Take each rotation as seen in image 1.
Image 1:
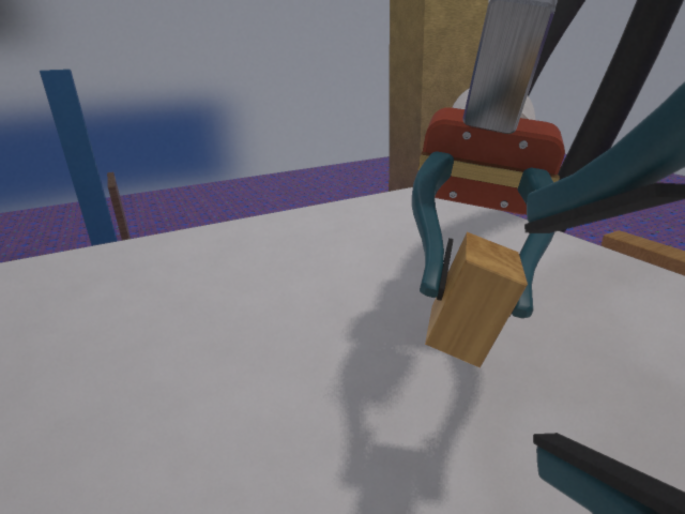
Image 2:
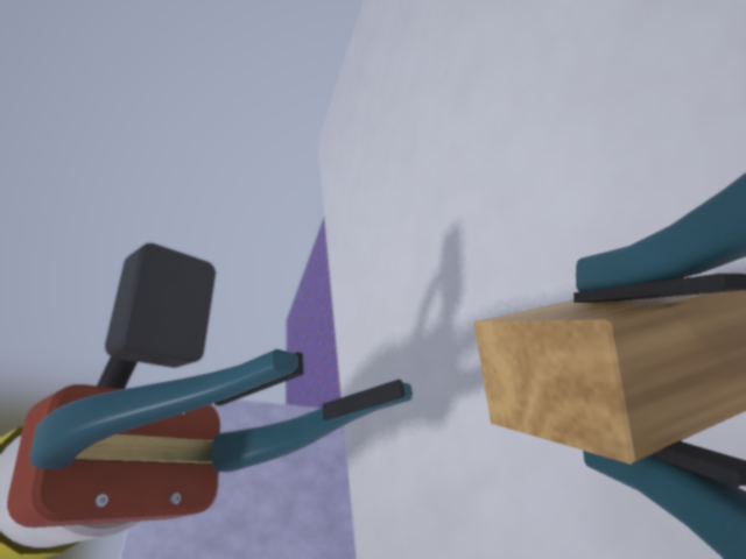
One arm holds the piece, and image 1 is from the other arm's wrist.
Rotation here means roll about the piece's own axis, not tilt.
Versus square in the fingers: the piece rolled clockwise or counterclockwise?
clockwise
